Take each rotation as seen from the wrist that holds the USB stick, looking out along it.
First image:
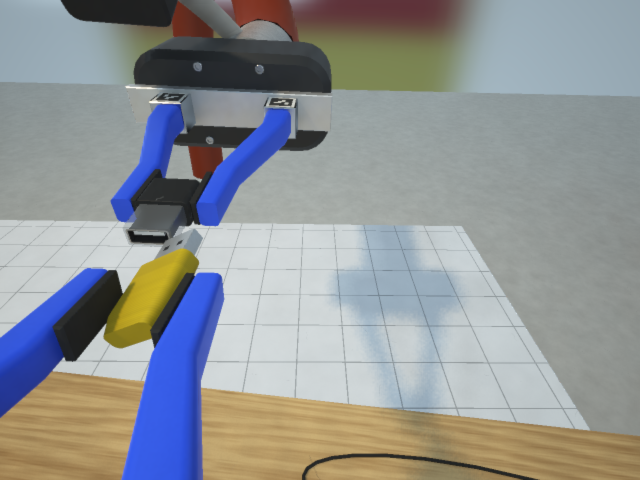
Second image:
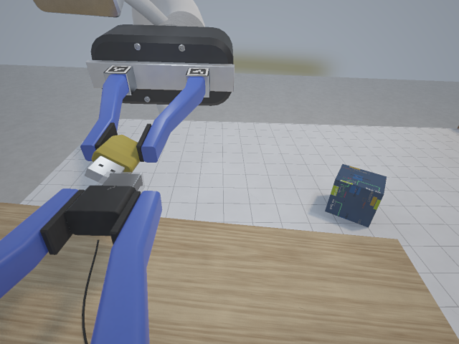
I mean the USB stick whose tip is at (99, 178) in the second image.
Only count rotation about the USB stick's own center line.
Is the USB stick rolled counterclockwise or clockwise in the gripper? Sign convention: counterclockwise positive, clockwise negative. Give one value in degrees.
29.2
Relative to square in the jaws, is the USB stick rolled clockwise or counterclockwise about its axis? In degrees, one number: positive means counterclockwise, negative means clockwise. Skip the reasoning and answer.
29.2
